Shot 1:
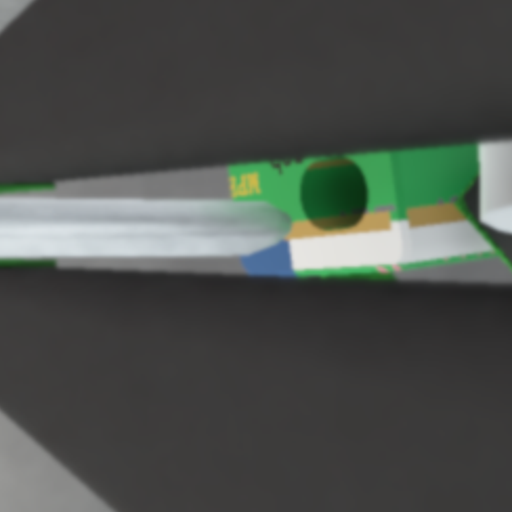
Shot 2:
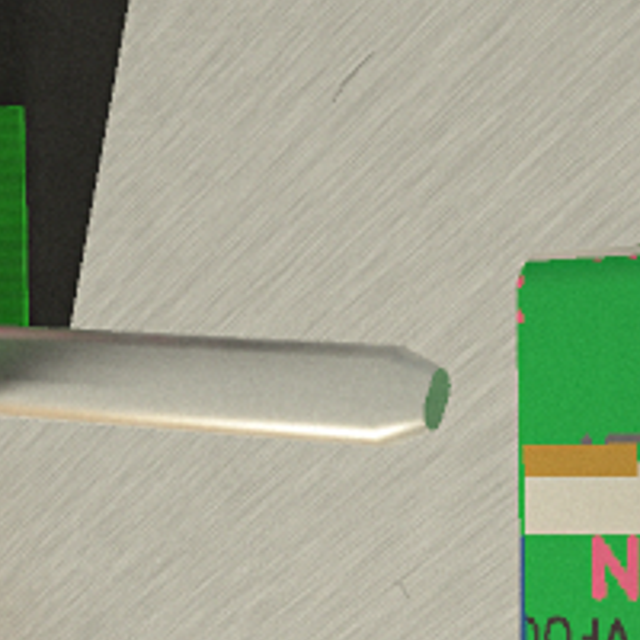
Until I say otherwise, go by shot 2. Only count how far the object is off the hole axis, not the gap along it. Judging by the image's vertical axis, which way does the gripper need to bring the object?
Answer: Down
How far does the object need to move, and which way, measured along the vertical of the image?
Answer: 1.0 mm toward the bottom
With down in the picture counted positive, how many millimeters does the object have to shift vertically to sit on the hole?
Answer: 1.0 mm
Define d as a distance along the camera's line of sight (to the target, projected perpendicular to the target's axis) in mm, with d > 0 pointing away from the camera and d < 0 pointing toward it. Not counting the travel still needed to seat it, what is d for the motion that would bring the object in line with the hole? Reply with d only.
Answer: 3.6
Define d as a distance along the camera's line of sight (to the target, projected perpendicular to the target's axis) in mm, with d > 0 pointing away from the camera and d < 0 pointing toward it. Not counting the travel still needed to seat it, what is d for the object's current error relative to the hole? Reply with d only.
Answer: -3.6
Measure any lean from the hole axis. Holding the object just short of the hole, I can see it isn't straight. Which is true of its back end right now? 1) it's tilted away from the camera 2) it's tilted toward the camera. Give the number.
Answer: 1
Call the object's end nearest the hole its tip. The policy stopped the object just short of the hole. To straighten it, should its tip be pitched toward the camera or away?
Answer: Its tip should be pitched away from the camera.
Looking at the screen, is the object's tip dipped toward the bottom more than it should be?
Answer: Yes
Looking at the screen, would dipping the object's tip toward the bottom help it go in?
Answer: No
